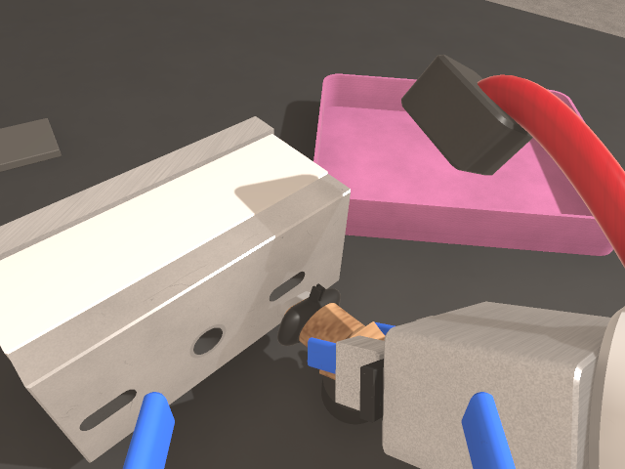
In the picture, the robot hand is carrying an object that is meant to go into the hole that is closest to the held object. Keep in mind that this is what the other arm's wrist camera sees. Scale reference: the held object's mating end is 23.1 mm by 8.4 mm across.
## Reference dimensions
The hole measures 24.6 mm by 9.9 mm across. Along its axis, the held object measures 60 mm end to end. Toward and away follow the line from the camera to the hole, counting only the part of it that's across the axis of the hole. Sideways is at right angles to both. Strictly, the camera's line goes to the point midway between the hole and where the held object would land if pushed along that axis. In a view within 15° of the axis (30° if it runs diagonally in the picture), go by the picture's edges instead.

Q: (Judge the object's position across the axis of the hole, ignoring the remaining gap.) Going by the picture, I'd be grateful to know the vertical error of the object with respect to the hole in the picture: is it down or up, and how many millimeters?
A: Down, 4.0 mm

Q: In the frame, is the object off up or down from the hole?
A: down

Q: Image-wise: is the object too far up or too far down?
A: Too far down

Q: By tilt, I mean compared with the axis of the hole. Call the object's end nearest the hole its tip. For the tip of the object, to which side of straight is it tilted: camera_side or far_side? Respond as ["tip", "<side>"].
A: ["tip", "camera_side"]

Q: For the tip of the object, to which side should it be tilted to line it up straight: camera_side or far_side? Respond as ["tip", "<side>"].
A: ["tip", "far_side"]

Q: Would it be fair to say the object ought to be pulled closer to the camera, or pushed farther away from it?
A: pushed

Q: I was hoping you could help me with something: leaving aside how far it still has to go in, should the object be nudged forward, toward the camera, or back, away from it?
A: back

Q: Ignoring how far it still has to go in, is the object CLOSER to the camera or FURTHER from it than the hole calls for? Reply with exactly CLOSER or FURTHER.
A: CLOSER

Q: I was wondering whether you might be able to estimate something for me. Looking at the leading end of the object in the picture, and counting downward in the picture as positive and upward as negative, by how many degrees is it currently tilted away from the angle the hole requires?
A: +4°

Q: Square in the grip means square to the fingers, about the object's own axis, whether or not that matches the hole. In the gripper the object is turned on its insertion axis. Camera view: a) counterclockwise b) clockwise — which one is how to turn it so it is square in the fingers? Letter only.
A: b

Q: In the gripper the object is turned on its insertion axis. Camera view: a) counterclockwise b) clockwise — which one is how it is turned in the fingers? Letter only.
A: a

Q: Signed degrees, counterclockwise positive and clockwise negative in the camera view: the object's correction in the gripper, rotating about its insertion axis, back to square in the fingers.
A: -9°

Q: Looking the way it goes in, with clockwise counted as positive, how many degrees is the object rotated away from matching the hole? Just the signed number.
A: +20

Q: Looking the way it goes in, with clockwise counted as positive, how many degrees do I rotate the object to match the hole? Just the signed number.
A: -20
